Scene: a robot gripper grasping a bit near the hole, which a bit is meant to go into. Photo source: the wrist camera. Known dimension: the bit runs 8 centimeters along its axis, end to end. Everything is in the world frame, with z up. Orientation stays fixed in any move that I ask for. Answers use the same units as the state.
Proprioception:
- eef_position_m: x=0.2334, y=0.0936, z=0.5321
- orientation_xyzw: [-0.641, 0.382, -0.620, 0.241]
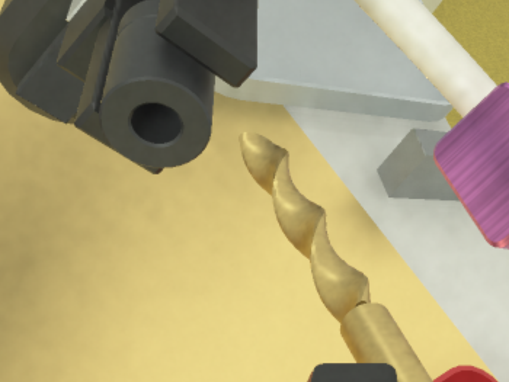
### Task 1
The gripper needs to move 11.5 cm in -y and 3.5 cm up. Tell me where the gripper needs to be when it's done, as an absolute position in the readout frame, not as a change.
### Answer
x=0.2334, y=-0.0214, z=0.5671
